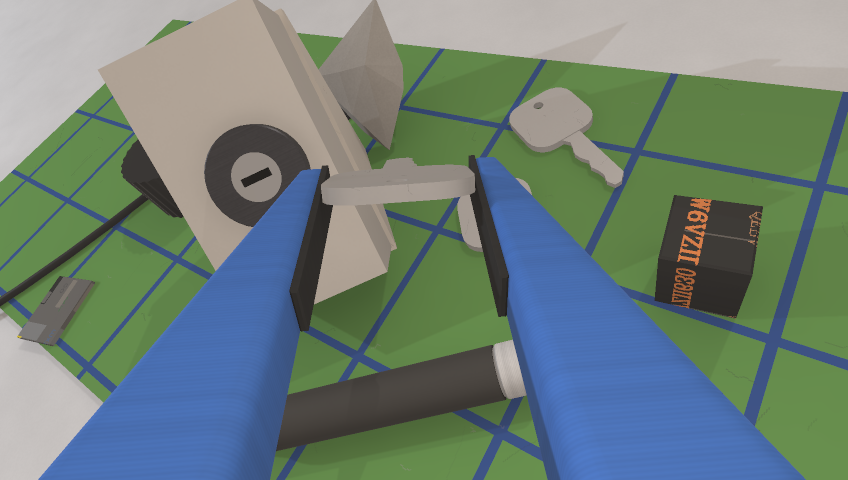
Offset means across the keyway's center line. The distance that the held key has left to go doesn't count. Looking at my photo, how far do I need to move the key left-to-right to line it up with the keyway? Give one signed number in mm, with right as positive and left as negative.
-43.6 mm

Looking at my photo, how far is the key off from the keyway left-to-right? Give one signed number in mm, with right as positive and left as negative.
+43.6 mm

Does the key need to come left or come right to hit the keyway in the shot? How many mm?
Left, 43.6 mm

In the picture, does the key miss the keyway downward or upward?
It misses upward in the picture.

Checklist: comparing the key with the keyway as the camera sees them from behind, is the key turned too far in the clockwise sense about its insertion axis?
Yes

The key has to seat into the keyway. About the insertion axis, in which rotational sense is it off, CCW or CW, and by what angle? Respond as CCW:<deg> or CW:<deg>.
CW:21

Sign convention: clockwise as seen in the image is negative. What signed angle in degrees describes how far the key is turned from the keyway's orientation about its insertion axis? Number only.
-21
